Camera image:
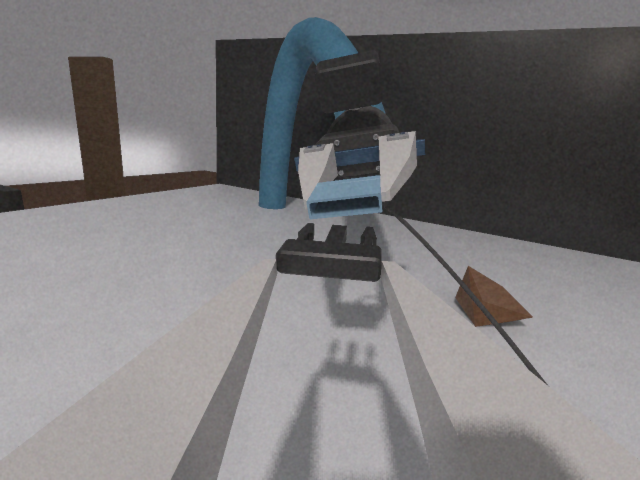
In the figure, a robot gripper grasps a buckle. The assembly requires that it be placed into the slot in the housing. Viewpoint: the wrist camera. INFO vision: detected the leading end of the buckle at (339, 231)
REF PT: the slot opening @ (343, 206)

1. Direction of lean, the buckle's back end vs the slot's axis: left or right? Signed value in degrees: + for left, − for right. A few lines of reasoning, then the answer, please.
Leading end at (339, 231)
30 mm back along its center line: (330, 256)
If it were straight, that would be at (331, 262)
The difference has a component of 2.6 px left
At about 2.54 px/mm, that's 2.6 / 2.54 = 1.0 mm
Its back end leans asin(1.0 / 30) = 2° that way, so its leading end points right
=> 2

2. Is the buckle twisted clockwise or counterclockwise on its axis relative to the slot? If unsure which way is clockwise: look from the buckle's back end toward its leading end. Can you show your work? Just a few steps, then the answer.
Across its leading end, its midline runs from (307, 229) to (373, 233)
Matched to the slot, that would run from (307, 234) to (372, 228)
So it's rolled about 9° clockwise
=> clockwise

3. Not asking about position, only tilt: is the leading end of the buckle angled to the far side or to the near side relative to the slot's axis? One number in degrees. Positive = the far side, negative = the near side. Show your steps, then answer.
If it were straight, the buckle would be seen about 25° from end-on
It's seen about 20° from end-on
Its back end leans 25 - 20 = 5° to the near side, so its leading end points to the far side
=> 5

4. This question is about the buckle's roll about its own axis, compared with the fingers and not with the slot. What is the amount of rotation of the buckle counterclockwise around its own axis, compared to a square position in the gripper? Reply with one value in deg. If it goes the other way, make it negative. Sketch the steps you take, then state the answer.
Across its leading end, its midline runs from (307, 229) to (373, 233)
Square in the fingers, that would run from (307, 229) to (373, 233)
So it's rolled about 0°
=> 0

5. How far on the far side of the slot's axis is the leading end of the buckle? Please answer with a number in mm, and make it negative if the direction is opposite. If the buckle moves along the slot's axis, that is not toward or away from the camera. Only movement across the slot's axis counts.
5.4

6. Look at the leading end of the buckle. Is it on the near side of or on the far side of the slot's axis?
far side

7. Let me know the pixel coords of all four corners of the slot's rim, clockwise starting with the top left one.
(308, 203), (378, 195), (379, 210), (311, 217)

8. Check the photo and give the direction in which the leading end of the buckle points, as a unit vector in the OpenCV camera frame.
[0.17, -0.35, 0.92]

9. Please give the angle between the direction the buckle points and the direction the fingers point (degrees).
8°

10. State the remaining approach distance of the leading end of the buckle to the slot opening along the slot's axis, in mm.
19.3 mm

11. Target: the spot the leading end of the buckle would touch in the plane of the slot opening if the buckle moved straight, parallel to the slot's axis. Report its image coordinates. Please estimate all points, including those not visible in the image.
(343, 216)

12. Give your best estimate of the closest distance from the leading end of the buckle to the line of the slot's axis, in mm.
5.5 mm
